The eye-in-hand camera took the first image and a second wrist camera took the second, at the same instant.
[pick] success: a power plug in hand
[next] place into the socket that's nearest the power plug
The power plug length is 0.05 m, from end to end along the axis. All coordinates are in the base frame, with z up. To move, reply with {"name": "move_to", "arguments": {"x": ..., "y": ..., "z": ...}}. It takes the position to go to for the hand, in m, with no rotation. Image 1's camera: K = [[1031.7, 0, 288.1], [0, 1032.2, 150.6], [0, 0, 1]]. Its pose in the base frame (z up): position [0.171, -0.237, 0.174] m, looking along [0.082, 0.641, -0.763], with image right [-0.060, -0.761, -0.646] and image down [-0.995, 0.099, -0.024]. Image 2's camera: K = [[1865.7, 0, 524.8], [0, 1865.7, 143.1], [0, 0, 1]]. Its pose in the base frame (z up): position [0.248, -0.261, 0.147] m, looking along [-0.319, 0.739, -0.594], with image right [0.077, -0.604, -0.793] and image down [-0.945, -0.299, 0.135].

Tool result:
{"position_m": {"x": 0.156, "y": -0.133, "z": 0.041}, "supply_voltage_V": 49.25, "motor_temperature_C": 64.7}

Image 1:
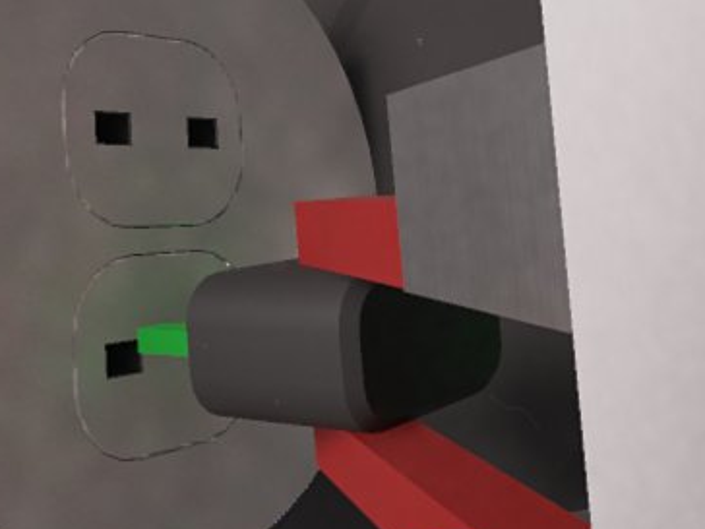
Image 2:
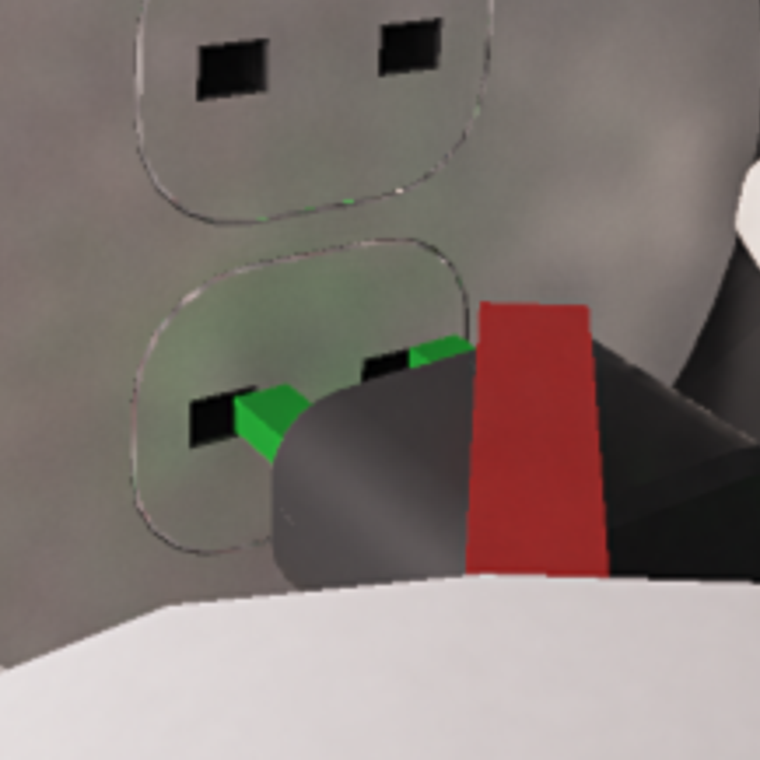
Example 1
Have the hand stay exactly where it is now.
{"name": "move_to", "arguments": {"x": 0.156, "y": -0.133, "z": 0.041}}

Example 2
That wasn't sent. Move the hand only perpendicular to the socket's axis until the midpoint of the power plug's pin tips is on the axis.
{"name": "move_to", "arguments": {"x": 0.152, "y": -0.133, "z": 0.042}}

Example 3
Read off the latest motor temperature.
64.7 C
